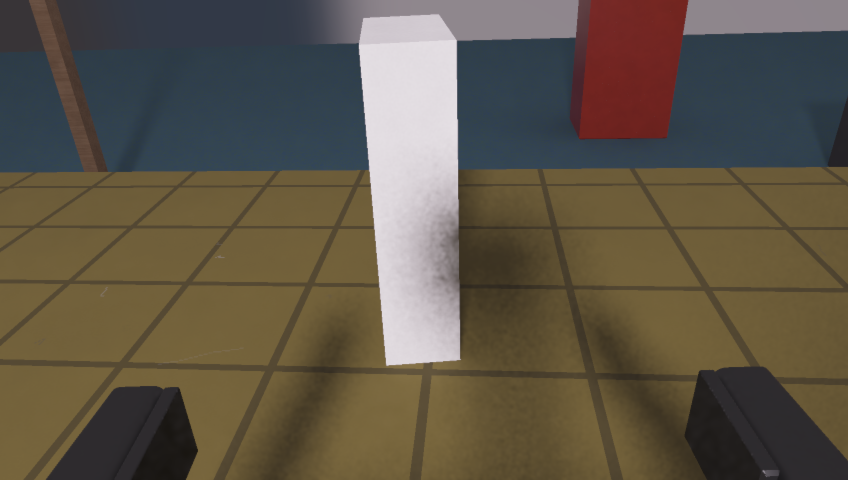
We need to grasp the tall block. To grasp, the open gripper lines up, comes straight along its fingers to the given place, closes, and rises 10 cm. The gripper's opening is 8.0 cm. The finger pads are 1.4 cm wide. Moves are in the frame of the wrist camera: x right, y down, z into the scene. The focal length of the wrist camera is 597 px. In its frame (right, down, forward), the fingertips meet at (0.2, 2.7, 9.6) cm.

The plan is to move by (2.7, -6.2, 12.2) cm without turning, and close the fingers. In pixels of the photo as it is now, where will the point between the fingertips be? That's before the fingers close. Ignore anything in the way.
(503, 145)

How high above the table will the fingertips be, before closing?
6.4 cm

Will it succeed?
No
